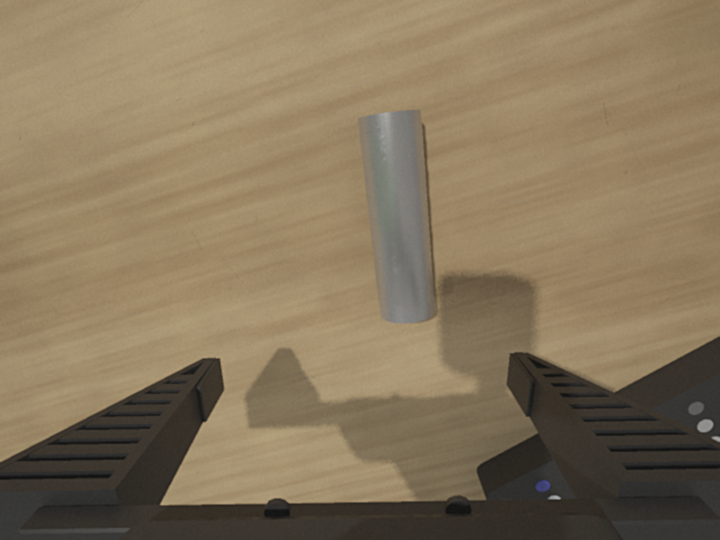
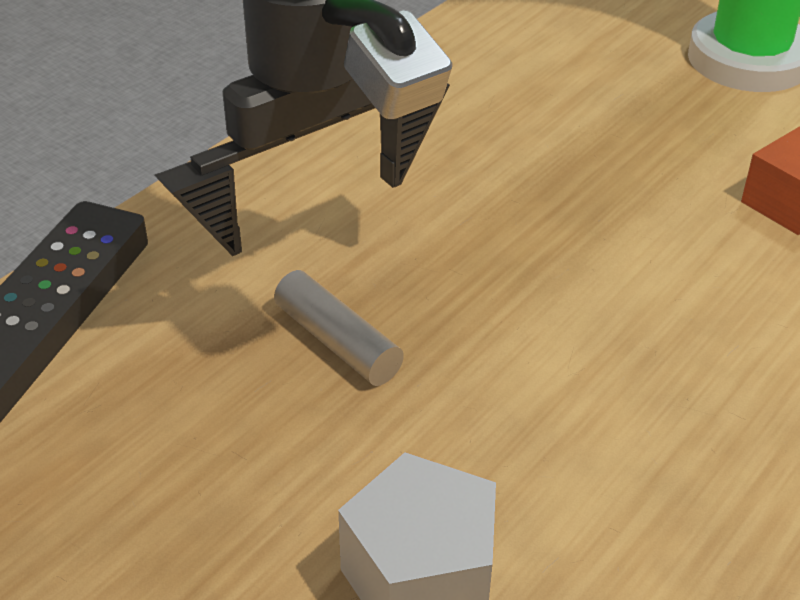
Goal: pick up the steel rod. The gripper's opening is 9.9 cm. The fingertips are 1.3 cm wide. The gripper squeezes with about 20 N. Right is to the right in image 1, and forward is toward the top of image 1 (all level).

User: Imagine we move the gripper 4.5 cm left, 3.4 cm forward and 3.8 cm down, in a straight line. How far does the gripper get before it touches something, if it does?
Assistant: About 5.6 cm

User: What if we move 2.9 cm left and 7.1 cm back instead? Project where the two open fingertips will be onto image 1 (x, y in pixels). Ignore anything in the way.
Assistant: (168, 527) and (415, 523)

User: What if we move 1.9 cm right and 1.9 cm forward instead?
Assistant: (274, 322) and (572, 317)

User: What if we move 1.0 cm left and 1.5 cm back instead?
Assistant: (200, 409) and (476, 404)

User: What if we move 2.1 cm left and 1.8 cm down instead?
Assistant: (185, 348) and (438, 344)

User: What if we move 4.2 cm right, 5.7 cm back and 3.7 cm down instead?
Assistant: (347, 433) and (553, 430)

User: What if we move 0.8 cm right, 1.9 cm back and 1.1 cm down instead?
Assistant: (257, 399) and (511, 395)

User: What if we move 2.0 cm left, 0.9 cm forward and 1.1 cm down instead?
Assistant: (174, 336) and (444, 331)
